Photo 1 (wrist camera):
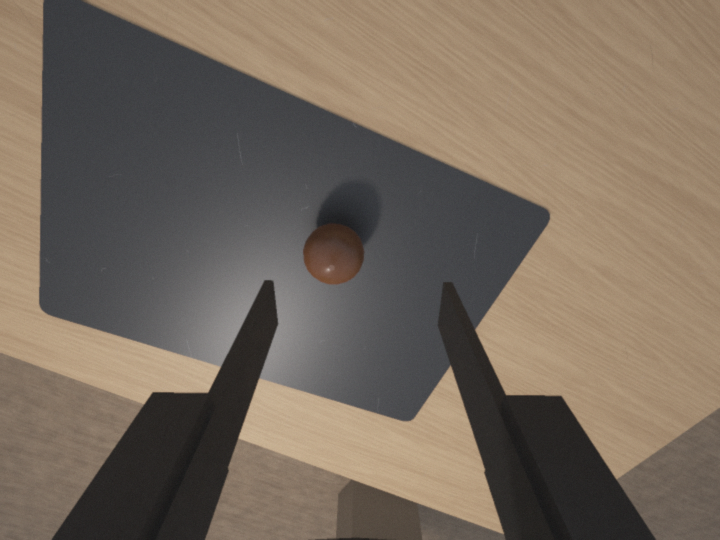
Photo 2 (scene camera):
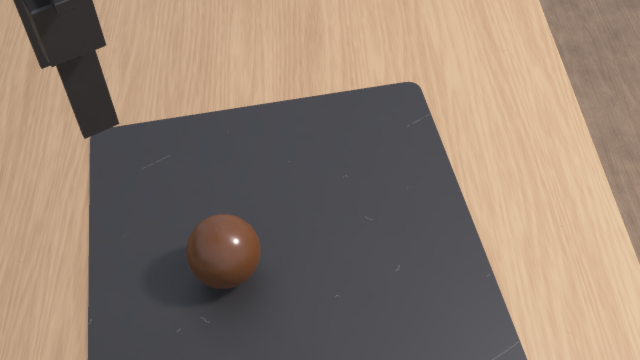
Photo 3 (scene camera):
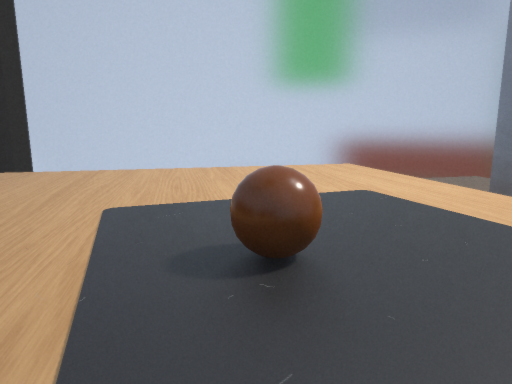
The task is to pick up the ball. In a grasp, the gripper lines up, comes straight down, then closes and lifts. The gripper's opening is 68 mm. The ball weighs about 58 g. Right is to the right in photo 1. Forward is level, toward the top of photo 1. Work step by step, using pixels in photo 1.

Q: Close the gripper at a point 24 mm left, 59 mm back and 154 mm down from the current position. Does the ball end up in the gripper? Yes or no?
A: Open fingertips: (292, 266) and (370, 266)
Their height above the table: 54 mm
Way in: clear.
The fingers overlap it by 3 mm from their tips.
They meet a corner or a slope.
That's too steep for friction to hold.
Answer: No
